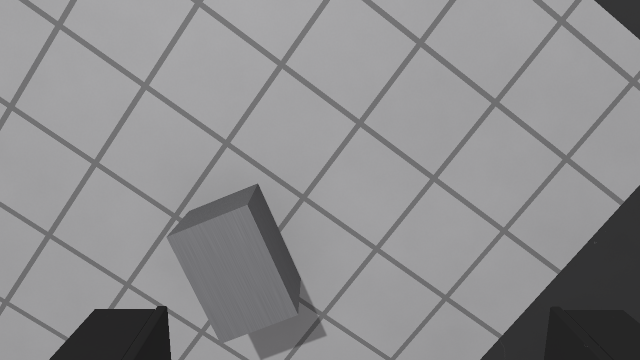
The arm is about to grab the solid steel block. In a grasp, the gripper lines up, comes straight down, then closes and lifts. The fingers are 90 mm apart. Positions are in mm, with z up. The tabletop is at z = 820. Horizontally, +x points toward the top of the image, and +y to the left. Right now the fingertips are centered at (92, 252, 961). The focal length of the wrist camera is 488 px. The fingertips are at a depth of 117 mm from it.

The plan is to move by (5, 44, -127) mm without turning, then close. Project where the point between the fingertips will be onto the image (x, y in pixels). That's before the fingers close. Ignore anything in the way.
(246, 190)

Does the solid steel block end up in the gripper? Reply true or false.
false
